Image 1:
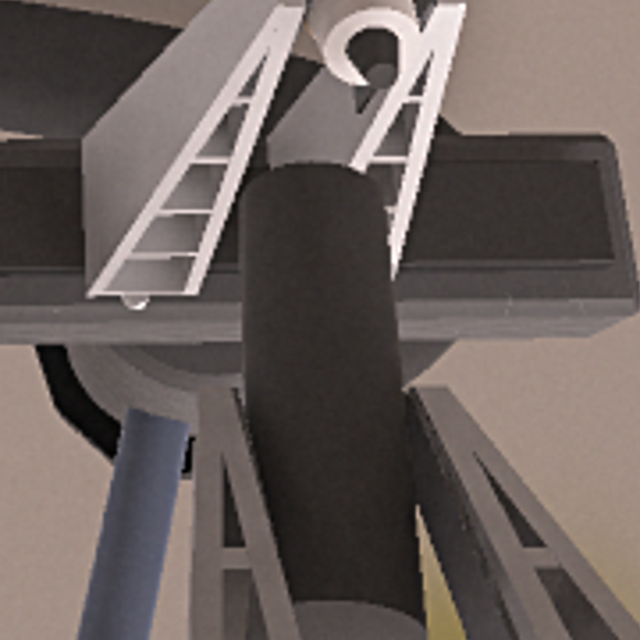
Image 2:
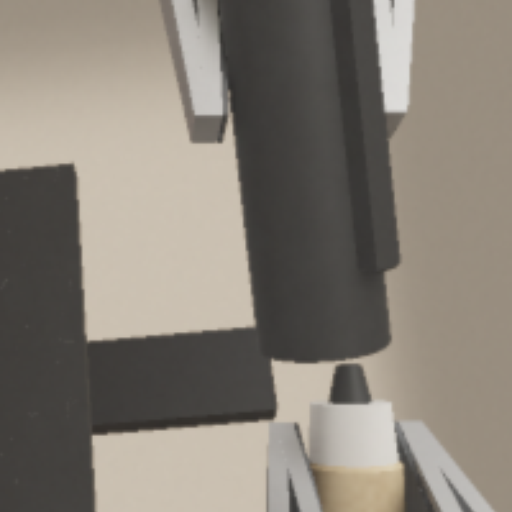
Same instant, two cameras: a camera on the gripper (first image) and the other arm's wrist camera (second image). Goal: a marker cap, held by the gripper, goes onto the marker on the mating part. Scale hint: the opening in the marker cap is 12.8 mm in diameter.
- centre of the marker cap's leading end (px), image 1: (312, 202)
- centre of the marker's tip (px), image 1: (382, 76)
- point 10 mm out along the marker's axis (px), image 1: (403, 140)
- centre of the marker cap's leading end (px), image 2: (324, 346)
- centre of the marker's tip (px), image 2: (348, 364)
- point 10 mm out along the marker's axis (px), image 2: (345, 288)
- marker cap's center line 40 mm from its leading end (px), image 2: (287, 6)
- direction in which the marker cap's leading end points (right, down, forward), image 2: [0.12, 0.99, 0.06]
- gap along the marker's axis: 2.9 mm
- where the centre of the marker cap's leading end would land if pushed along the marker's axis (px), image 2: (325, 371)
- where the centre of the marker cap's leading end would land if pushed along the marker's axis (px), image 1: (307, 184)
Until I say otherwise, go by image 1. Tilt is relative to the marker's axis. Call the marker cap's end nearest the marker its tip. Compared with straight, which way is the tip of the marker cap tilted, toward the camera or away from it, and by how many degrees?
Toward the camera, 8°
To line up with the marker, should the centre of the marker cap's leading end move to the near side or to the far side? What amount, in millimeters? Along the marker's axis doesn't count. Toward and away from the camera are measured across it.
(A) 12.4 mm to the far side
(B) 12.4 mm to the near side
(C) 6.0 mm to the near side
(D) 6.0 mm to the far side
B
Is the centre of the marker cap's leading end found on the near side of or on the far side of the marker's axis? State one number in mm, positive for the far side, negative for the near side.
12.4
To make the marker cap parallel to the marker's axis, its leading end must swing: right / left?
left
